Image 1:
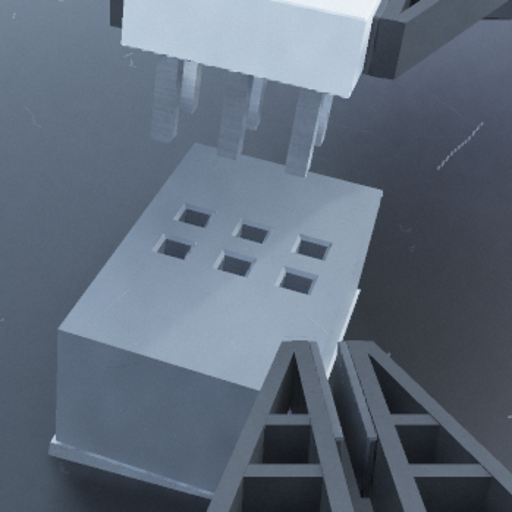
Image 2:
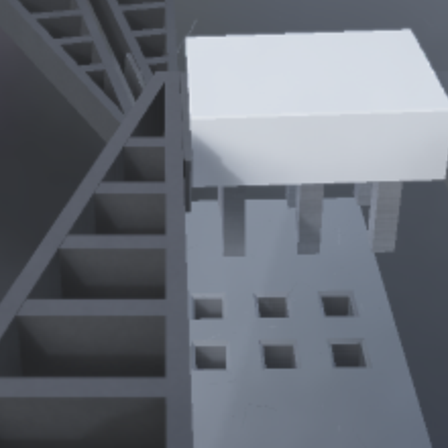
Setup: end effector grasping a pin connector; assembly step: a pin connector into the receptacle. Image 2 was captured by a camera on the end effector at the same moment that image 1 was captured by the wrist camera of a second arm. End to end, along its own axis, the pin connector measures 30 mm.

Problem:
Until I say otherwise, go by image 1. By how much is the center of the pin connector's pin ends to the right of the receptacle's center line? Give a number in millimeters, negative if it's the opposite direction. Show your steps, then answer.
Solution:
Leading end at [238, 138], receptacle at [243, 246]
Gap along the axis ≈ 22.7 mm
Pushed straight in, it lands at [222, 245]
Its miss has a component of 21.2 px left
Scale that way ≈ 5.24 px/mm
Offset = 21.2 / 5.24 = 4.0 mm
=> -4.0
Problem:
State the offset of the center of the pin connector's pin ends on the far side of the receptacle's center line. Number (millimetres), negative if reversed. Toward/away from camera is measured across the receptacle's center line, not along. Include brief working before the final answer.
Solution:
Image 1: leading end at [238, 138], receptacle at [243, 246]
Image 2: leading end at [301, 223], receptacle at [276, 328]
Let g be the gap along the axis, d the offset away from image 1's camera, and s the offset to the right in image 1
s ≈ -4.0 mm
In image 1 it looks 18.5 mm out along the axis: 0.83 g + 0.55 d + 0.01 s = 18.5
In image 2 it looks 17.4 mm out along the axis: 0.71 g - 0.67 d - 0.23 s = 17.4
Solving: g = 22.7 mm, d = -0.5 mm
=> -0.5
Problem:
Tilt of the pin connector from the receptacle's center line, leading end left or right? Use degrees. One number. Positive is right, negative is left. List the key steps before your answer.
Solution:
Leading end at [238, 138]
20 mm back along its center line: [255, 28]
If it were straight, that would be at [255, 28]
The difference has a component of 0.5 px right
At about 6.15 px/mm, that's 0.5 / 6.15 = 0.1 mm
Its tail end leans asin(0.1 / 20) = 0° that way
=> 0
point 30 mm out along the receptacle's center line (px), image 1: [268, 102]
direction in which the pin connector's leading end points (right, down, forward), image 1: [-0.09, 0.76, 0.64]
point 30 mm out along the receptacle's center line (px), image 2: [281, 194]
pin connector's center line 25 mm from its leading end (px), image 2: [308, 96]
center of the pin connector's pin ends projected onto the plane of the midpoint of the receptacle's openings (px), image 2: [296, 321]
